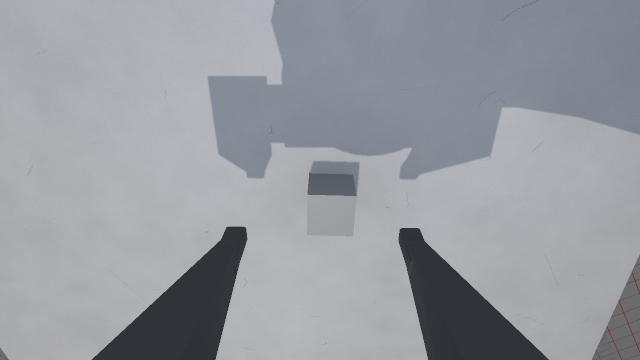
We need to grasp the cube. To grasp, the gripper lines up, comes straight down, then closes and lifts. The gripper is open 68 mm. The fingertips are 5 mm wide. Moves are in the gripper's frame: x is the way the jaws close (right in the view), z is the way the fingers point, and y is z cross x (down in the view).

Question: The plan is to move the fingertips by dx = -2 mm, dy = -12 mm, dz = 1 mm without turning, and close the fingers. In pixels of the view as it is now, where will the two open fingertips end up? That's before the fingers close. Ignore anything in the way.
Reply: [240, 208] and [396, 209]

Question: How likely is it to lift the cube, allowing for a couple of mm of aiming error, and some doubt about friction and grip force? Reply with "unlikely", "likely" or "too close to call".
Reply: unlikely
